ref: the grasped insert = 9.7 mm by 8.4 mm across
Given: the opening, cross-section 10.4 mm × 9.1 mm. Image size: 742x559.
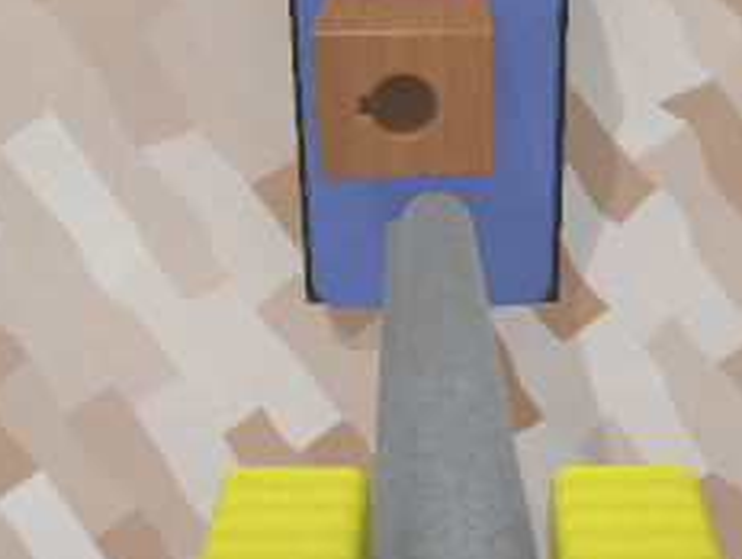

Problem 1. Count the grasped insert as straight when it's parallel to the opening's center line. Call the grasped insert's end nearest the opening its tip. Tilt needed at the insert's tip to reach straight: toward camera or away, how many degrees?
Toward, 10°
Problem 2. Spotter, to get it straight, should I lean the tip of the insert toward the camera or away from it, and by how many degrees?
Toward the camera, 10°
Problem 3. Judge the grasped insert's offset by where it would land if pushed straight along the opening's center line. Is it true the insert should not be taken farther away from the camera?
Yes
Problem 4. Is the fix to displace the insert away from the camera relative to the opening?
No
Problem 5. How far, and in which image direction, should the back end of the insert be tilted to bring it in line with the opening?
2° to the left
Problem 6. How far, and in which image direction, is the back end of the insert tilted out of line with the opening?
2° to the right
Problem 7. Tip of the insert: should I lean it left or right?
Right.
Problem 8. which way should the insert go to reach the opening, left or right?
left
